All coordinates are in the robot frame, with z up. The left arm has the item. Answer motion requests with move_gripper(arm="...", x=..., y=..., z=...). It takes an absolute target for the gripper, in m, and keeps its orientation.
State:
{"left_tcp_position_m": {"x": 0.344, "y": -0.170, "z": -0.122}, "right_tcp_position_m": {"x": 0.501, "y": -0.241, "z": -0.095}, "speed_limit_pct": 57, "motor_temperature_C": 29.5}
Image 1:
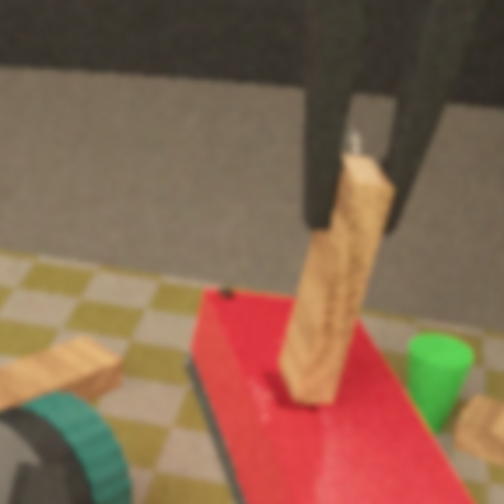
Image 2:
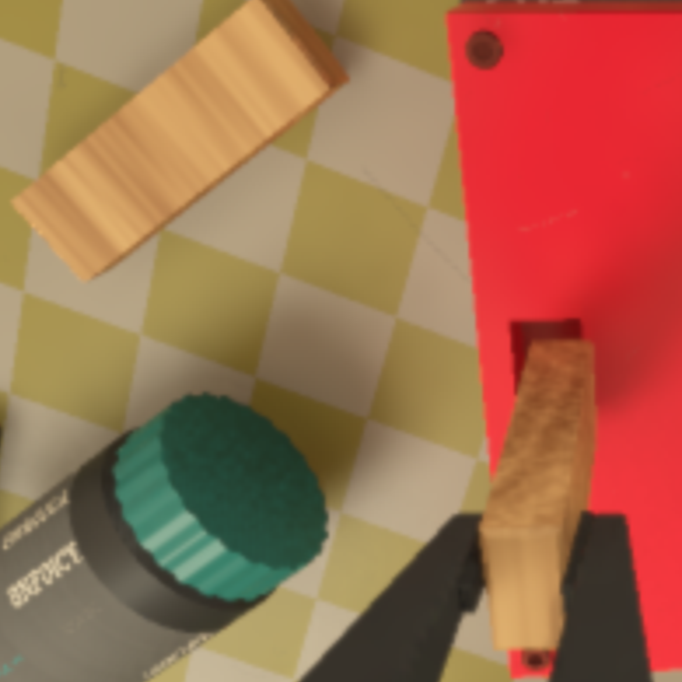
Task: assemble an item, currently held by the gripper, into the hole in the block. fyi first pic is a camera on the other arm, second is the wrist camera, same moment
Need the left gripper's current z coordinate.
-0.122
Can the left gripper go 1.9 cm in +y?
move_gripper(arm="left", x=0.344, y=-0.151, z=-0.122)
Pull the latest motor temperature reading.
29.5 C
